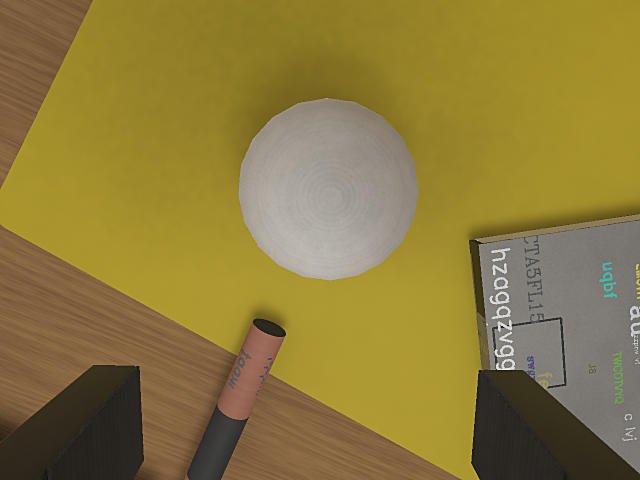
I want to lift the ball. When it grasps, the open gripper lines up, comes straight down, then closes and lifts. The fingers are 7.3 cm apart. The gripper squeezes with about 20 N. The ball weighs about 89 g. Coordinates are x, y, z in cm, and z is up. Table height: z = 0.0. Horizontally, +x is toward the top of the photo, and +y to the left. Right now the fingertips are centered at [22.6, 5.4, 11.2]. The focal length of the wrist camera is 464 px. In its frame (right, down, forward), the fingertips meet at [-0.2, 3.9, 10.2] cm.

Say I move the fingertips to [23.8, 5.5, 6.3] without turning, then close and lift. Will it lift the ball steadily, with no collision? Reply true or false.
false
